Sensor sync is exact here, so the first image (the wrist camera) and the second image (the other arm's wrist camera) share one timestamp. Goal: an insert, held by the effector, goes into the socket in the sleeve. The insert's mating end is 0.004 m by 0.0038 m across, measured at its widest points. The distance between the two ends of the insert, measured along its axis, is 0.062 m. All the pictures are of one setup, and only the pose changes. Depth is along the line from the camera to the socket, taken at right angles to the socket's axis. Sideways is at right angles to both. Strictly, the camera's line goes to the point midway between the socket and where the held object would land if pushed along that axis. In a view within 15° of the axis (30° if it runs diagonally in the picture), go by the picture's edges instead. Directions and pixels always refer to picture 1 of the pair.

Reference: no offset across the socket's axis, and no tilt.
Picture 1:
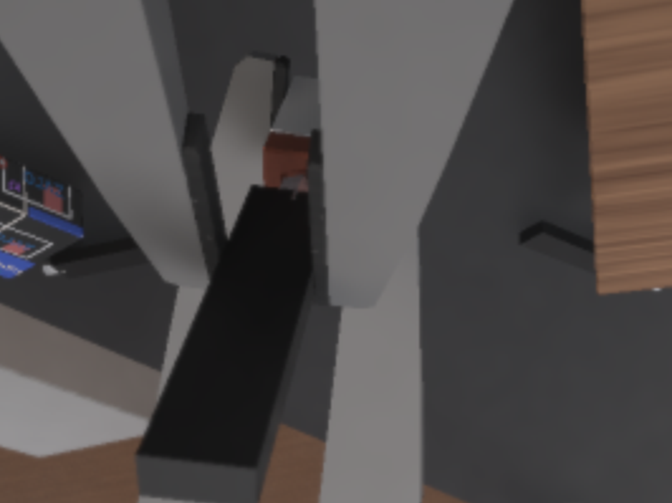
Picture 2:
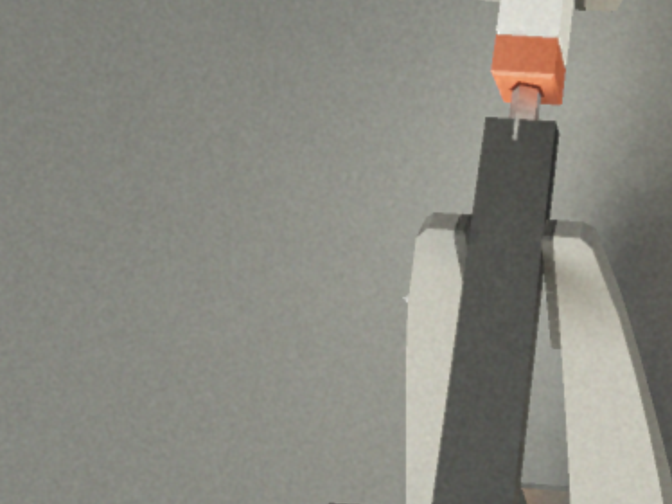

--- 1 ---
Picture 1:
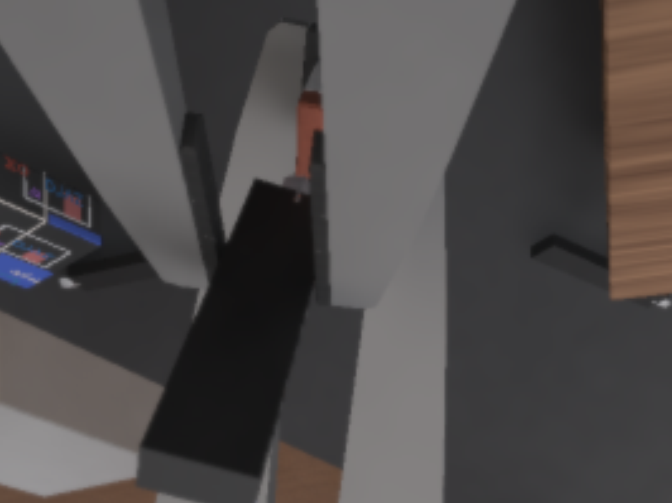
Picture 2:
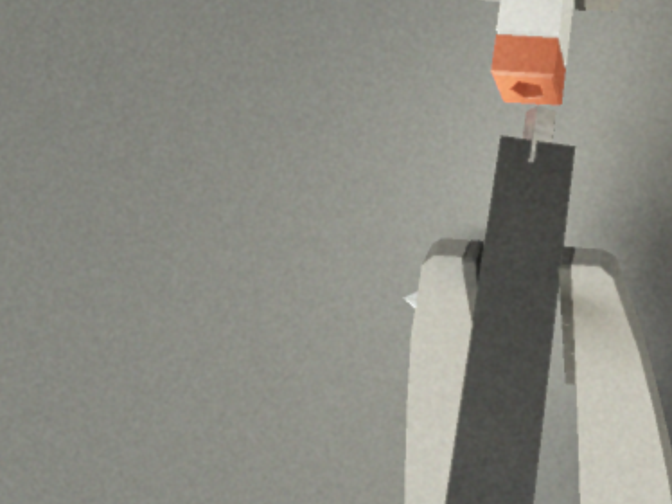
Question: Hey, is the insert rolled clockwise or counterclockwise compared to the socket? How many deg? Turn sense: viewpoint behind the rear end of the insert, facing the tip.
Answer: 10° clockwise
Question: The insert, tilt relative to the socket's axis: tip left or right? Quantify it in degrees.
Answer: 1° left
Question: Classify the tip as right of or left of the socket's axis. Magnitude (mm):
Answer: 1.7 mm left
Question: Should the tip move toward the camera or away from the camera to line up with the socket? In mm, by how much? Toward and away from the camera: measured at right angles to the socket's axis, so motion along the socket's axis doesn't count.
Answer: 4.7 mm toward
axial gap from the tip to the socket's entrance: 5.3 mm

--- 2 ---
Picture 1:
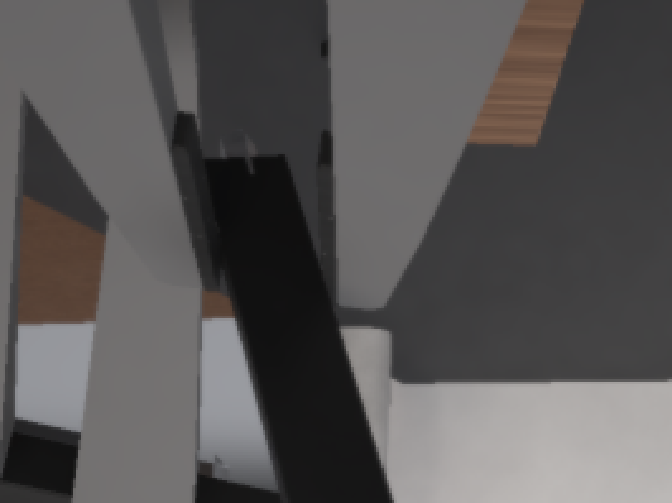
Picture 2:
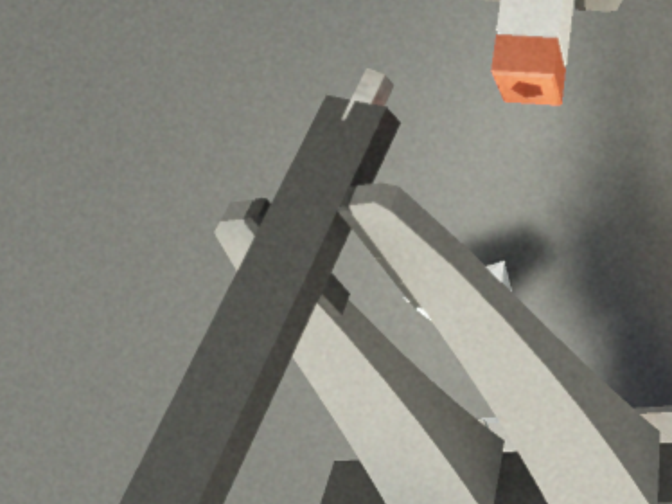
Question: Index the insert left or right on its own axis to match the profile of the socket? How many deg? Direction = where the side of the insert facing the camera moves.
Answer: 11° right
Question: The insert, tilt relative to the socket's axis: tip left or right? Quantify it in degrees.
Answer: 14° left
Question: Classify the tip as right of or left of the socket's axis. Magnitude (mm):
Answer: 19.4 mm right
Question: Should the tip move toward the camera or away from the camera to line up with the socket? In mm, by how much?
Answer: 1.3 mm toward
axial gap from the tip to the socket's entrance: 1.1 mm

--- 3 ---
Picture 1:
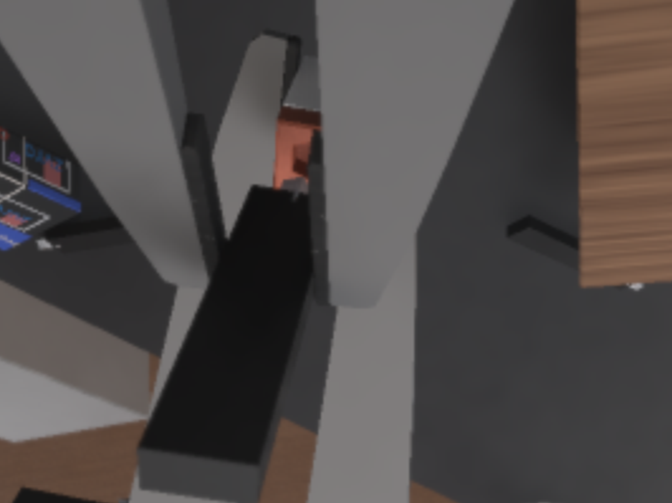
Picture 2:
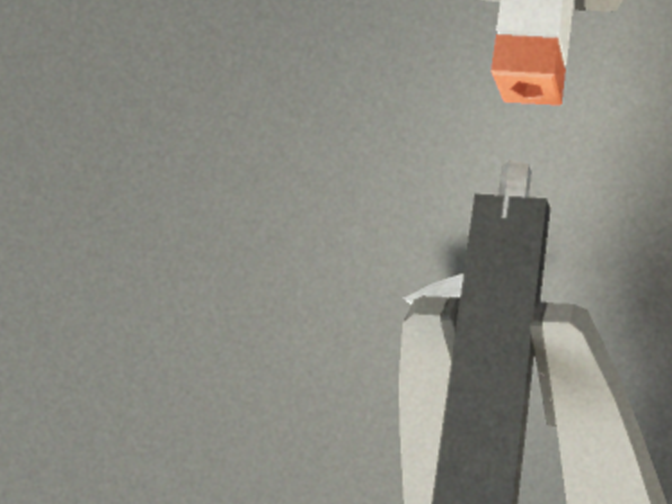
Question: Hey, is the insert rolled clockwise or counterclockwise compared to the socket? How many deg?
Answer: 0°
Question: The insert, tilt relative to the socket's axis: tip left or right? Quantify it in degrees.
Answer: 0°
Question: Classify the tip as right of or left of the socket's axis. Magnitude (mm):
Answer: 0.0 mm
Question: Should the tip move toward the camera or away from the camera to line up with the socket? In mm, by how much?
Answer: 0.2 mm away
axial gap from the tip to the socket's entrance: 11.1 mm

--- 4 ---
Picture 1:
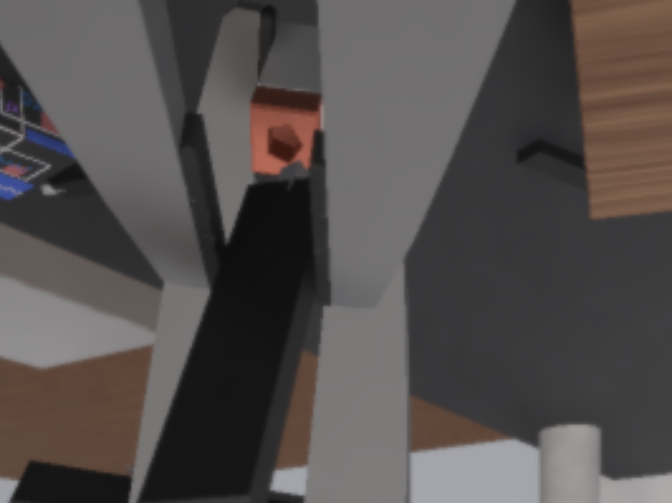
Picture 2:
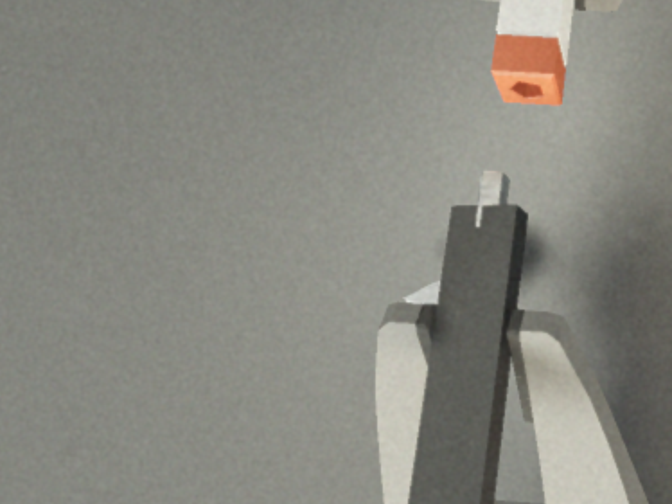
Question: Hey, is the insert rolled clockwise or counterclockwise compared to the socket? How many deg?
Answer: 14° counterclockwise
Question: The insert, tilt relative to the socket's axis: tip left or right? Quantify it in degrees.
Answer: 0°
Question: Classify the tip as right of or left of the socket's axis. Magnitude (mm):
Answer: 2.7 mm right
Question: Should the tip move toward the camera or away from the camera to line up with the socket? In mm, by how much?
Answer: 2.5 mm away
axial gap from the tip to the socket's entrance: 12.1 mm
